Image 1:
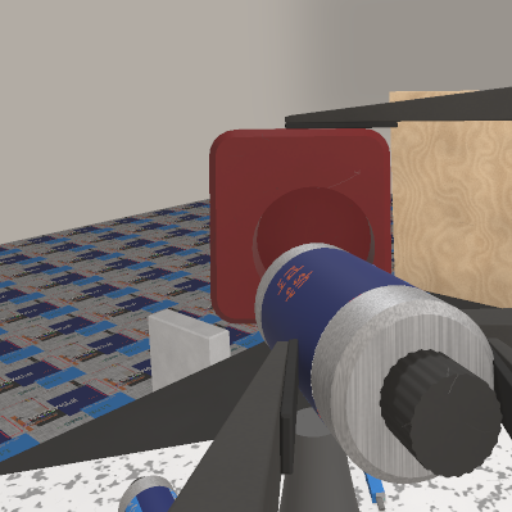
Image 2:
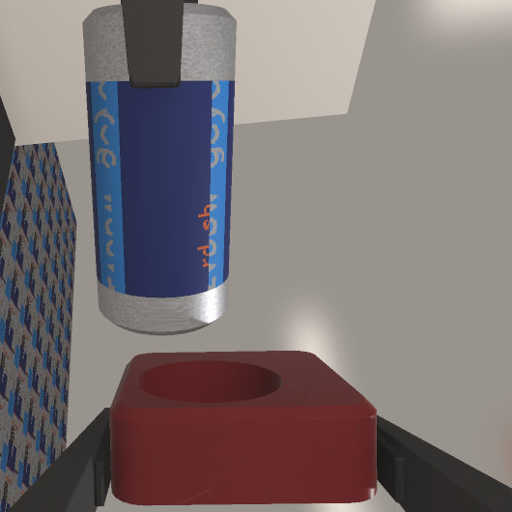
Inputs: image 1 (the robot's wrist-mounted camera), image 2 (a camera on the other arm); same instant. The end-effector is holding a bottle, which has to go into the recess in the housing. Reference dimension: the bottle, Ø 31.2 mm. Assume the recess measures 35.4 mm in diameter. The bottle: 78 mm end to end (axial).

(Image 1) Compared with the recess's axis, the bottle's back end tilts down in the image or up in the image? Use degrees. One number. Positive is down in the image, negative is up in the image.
-1
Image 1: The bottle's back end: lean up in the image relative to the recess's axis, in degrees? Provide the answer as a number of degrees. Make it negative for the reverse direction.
+1
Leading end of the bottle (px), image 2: (163, 309)
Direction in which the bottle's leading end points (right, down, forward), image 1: [-0.30, 0.01, 0.95]
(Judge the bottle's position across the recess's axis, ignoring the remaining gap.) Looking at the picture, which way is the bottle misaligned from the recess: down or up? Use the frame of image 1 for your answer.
Down
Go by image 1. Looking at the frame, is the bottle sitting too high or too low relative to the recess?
Too low
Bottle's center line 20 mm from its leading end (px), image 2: (162, 230)
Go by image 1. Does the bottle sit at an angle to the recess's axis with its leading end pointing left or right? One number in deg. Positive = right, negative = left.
-17
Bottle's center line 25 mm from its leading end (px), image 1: (342, 327)
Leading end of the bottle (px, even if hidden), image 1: (311, 301)
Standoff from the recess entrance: 17.2 mm
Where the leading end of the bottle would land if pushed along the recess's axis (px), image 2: (164, 378)
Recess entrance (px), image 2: (208, 378)
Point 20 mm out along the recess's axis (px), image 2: (207, 297)
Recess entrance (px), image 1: (313, 247)
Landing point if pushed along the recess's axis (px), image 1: (312, 285)
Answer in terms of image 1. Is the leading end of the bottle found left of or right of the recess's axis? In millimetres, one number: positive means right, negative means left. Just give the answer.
-0.5
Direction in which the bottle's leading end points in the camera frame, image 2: [0.01, 0.95, 0.32]
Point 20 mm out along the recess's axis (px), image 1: (313, 262)
